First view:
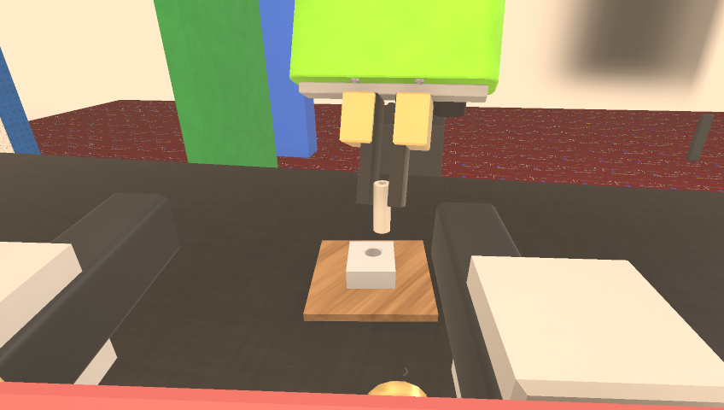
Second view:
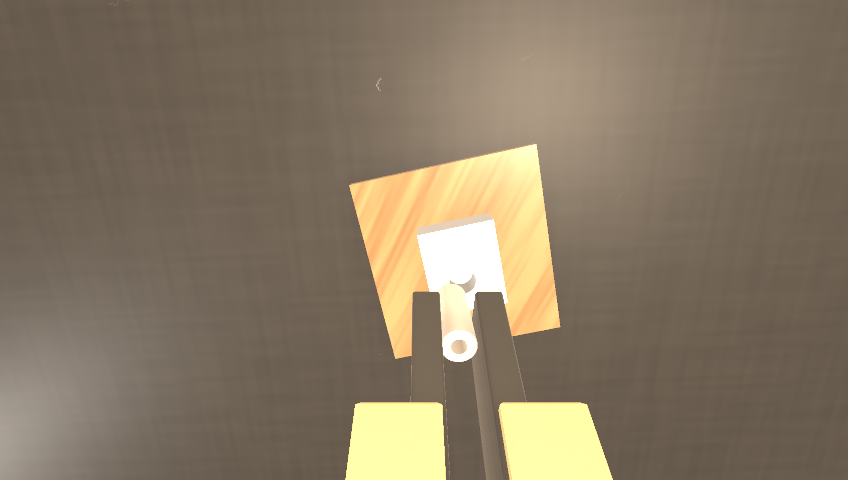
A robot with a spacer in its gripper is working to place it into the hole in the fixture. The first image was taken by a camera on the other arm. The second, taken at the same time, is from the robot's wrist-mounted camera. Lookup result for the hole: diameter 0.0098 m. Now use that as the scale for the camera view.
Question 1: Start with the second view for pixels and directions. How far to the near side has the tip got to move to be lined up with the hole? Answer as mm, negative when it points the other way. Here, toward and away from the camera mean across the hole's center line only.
-2.4
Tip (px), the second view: (450, 297)
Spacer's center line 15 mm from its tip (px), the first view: (382, 205)
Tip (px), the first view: (381, 229)
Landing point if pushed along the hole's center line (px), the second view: (447, 279)
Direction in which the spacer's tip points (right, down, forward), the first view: [0.01, 0.93, 0.36]
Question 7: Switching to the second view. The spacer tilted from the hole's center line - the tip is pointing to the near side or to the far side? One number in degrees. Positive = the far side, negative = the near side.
-3
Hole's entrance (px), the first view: (373, 251)
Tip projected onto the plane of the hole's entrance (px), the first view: (381, 253)
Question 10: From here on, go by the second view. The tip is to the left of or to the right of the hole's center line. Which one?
Left
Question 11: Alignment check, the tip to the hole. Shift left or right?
Right
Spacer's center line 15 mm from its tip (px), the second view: (454, 320)
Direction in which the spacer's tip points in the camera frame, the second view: [0.00, -0.33, 0.94]
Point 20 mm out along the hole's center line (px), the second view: (469, 305)
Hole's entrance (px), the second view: (463, 282)
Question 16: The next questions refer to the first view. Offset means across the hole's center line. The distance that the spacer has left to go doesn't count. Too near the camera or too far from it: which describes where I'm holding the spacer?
Too near the camera.
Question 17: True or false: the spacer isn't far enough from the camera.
True
